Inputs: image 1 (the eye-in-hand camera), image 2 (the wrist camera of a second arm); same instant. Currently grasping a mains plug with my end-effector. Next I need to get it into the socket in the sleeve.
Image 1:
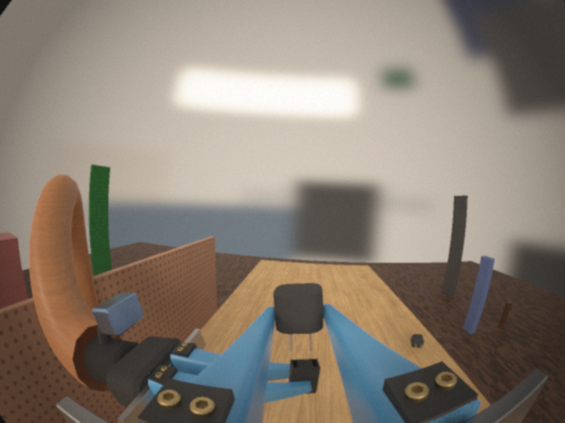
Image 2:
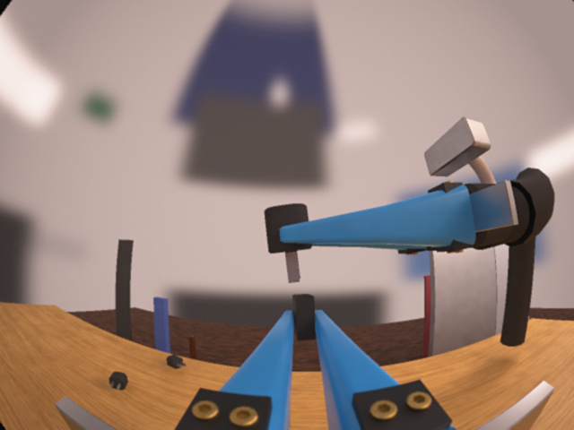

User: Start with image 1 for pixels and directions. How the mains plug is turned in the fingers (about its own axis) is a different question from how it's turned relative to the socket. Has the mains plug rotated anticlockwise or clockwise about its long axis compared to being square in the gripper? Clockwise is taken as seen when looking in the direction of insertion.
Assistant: Clockwise
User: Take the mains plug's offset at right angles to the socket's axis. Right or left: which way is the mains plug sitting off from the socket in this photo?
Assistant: left
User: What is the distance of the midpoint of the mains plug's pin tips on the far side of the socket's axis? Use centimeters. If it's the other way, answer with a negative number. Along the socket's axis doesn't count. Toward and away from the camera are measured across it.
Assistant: 0.39
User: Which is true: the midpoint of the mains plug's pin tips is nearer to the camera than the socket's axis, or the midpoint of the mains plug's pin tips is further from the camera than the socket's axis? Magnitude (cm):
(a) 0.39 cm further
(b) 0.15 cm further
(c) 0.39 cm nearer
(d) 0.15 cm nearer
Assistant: a
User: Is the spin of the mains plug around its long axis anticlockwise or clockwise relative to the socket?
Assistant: Clockwise
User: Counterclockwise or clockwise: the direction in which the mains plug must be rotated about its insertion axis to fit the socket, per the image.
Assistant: counterclockwise
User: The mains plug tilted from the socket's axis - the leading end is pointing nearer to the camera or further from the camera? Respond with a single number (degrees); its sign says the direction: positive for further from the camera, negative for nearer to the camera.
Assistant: -4
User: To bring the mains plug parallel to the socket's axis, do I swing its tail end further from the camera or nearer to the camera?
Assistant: Nearer
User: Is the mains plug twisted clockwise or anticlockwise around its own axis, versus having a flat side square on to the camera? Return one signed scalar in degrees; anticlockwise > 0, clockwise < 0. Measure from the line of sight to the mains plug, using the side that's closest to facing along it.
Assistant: -4
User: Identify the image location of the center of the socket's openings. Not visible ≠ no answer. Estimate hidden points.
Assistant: (305, 363)
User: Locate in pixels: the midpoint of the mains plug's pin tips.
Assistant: (301, 349)
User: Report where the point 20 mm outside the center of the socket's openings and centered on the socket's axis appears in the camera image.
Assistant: (307, 339)
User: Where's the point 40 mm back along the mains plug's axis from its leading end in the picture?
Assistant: (298, 293)
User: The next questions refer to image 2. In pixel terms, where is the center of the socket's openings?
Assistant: (302, 295)
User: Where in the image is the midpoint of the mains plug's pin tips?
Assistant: (294, 280)
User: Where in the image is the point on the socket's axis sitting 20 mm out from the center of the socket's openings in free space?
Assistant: (300, 262)
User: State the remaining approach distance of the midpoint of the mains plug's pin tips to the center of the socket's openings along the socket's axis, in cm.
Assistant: 0.91 cm
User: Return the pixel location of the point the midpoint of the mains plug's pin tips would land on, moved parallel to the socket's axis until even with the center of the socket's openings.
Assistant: (295, 296)
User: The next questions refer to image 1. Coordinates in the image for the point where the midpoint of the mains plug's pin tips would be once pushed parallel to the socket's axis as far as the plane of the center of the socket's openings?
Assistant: (300, 359)
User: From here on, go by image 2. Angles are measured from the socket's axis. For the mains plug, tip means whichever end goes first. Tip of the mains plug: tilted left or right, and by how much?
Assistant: Right by 4°
